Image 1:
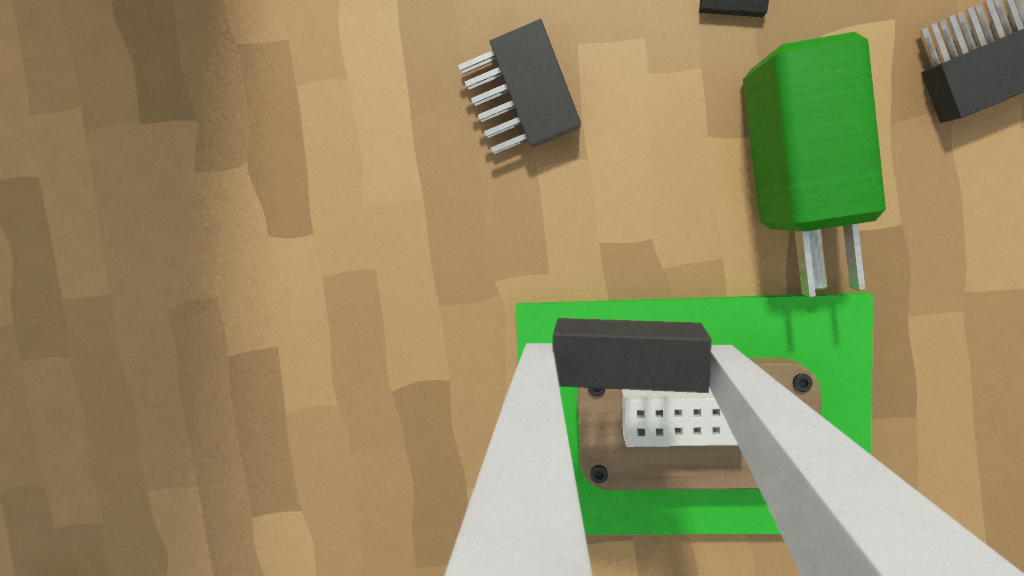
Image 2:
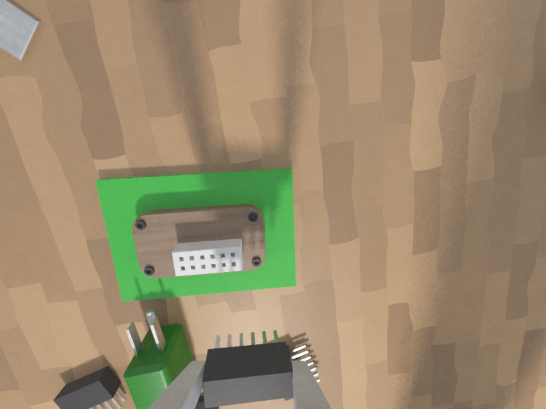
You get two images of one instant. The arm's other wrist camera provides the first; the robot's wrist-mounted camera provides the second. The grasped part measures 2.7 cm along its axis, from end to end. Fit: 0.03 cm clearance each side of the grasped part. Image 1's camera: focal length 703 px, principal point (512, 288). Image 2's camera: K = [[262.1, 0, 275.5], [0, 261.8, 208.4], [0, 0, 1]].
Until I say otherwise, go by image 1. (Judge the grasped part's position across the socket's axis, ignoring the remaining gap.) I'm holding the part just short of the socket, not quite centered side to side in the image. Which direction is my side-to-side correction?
Rightward.
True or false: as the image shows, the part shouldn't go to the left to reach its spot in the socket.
True
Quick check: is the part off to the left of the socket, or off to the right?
It's off to the left.
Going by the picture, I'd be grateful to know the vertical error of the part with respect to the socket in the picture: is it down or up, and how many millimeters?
Up, 28.3 mm
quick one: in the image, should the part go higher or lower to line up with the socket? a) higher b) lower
b
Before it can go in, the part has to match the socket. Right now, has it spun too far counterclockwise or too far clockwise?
clockwise
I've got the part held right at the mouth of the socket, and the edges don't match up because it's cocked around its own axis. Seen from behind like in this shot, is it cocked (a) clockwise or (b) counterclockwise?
a
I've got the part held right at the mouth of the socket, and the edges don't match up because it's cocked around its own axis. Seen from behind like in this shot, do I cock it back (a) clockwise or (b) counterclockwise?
b
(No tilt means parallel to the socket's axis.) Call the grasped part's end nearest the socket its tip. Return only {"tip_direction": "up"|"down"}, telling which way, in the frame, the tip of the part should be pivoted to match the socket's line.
{"tip_direction": "down"}
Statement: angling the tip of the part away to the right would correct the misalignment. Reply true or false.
false
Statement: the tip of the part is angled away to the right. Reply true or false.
true
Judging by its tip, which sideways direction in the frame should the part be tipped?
Left
